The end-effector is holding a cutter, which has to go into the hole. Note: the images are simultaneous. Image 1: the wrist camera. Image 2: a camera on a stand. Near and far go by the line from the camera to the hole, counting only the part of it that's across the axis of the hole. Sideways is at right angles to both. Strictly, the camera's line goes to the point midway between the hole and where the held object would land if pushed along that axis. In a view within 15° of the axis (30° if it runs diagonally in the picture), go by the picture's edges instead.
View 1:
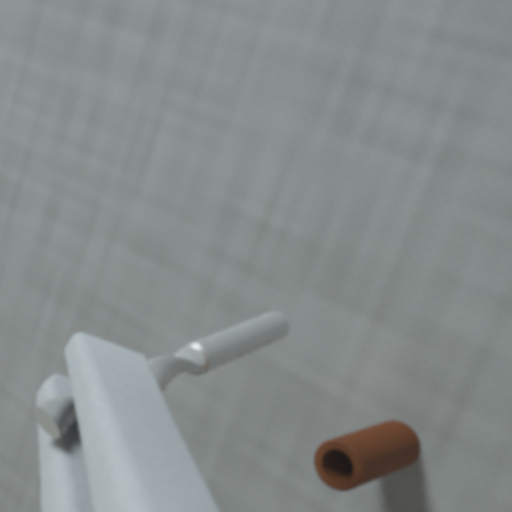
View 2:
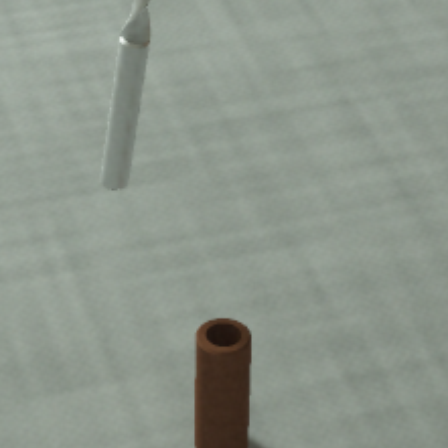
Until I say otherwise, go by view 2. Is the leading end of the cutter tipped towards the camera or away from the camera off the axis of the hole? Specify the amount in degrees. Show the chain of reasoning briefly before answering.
Leading end at (114, 183)
30 mm back along its center line: (137, 23)
If it were straight, that would be at (109, 19)
The difference has a component of 2.2 px towards the camera
At about 3.64 px/mm, that's 2.2 / 3.64 = 0.6 mm
Its tail end leans asin(0.6 / 30) = 1° that way, so its leading end points away from the camera
So: 1° away

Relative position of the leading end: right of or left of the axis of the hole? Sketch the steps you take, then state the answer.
Leading end at (114, 183), hole at (223, 334)
Gap along the axis ≈ 15.7 mm
Pushed straight in, it lands at (115, 261)
Its miss has a component of 107.3 px left
Scale that way ≈ 6.35 px/mm
Offset = 107.3 / 6.35 = 16.9 mm
So: left

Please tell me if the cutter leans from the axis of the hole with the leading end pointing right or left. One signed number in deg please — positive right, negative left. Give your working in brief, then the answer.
Leading end at (114, 183)
30 mm back along its center line: (137, 23)
If it were straight, that would be at (109, 19)
The difference has a component of 27.3 px right
At about 6.83 px/mm, that's 27.3 / 6.83 = 4.0 mm
Its tail end leans asin(4.0 / 30) = 8° that way, so its leading end points left
So: -8

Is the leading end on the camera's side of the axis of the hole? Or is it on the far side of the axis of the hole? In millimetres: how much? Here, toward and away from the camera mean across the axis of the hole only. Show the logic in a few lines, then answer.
View 2: leading end at (114, 183), hole at (223, 334)
View 1: leading end at (276, 324), hole at (337, 465)
Let g be the gap along the axis, d the offset away from view 2's camera, and s the offset to the right in view 2
s ≈ -16.9 mm
In view 2 it looks 23.2 mm out along the axis: 0.75 g + 0.66 d + 0.03 s = 23.2
In view 1 it looks -0.9 mm out along the axis: 0.48 g - 0.8 d - 0.35 s = -0.9
Solving: g = 15.8 mm, d = 18.0 mm
So: 18.0 mm to the far side

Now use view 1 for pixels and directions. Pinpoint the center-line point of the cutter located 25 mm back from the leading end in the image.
(201, 356)

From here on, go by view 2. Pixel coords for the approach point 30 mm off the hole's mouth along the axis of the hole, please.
(226, 178)

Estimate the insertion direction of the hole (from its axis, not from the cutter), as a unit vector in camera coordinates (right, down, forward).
[0.00, 0.80, 0.60]

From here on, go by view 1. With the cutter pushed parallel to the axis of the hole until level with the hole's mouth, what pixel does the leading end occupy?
(324, 318)
